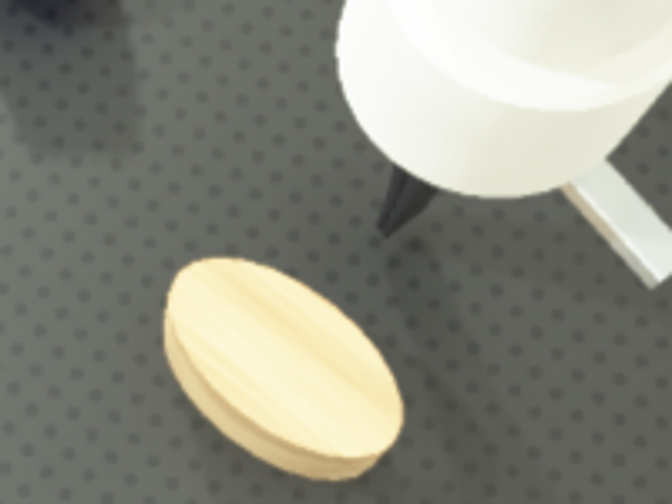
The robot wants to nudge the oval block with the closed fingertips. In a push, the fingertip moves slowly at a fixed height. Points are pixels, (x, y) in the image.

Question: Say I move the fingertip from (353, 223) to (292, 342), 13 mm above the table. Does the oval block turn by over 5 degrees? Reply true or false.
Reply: false
